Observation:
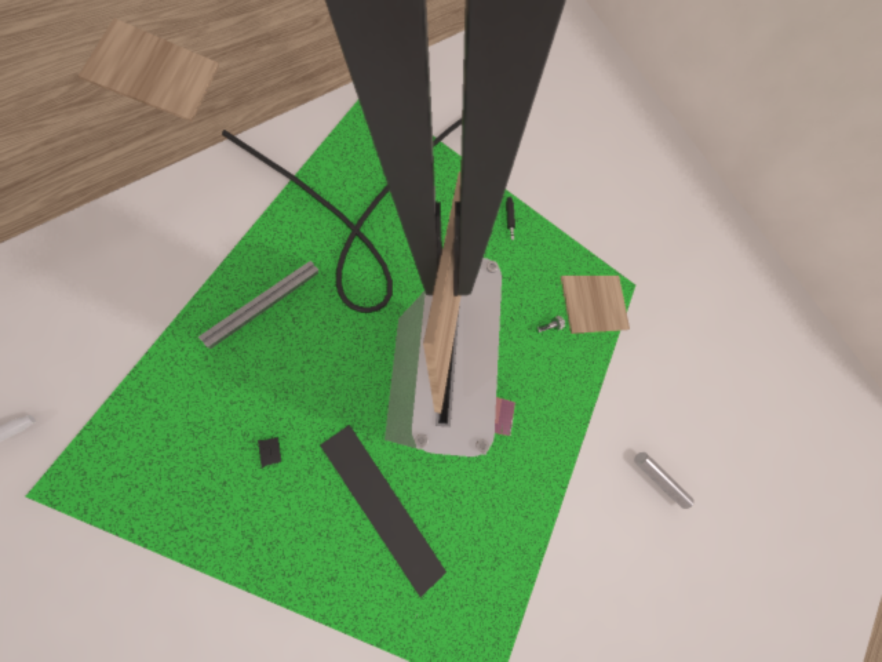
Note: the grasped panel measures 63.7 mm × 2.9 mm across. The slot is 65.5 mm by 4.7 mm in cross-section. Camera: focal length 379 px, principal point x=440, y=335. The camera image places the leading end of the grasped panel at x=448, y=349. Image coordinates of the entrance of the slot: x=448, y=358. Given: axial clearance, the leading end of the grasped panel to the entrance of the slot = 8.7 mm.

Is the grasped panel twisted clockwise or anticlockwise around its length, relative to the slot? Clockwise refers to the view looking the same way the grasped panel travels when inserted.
clockwise
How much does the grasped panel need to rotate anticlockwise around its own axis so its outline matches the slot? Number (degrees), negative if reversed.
4.8
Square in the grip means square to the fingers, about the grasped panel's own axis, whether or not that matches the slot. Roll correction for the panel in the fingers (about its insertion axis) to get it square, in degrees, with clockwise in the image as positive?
-9.8°
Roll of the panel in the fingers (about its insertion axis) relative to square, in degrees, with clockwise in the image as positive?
9.8°
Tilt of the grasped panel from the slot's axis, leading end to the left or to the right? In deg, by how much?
0.2° left
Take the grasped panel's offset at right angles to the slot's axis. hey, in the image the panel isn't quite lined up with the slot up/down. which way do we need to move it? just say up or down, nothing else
down
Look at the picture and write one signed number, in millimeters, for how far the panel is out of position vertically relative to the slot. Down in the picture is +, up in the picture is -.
-2.8 mm
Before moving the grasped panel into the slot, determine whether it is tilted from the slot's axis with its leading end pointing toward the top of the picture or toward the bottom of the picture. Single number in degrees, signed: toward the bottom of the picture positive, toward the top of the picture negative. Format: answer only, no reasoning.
10.3
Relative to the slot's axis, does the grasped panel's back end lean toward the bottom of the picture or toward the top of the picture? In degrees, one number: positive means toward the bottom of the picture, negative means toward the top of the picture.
-10.3
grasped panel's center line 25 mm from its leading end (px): x=448, y=327
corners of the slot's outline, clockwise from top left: x=448, y=298, x=457, y=298, x=447, y=423, x=438, y=423
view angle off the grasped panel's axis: 22.4°
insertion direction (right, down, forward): [0.03, 0.25, 0.97]
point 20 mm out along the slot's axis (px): x=447, y=350
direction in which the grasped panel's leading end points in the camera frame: [0.02, 0.42, 0.91]
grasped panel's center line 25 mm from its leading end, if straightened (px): x=448, y=337
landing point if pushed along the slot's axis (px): x=448, y=353
